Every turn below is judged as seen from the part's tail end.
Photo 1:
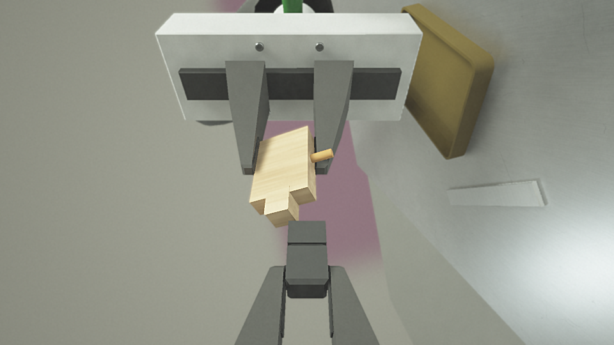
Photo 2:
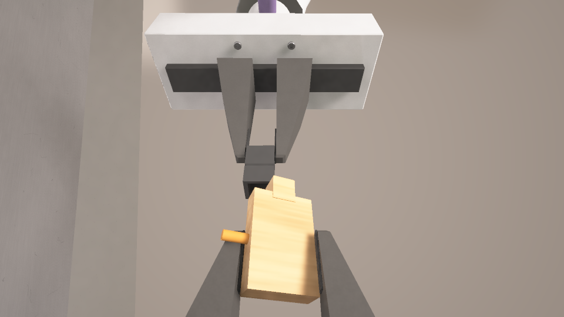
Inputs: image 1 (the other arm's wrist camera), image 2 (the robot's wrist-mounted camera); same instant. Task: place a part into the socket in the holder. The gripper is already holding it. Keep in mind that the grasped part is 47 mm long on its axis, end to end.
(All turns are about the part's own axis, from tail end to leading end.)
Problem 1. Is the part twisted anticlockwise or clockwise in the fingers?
Clockwise
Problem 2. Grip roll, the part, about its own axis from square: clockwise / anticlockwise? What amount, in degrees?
Clockwise, 21.9°
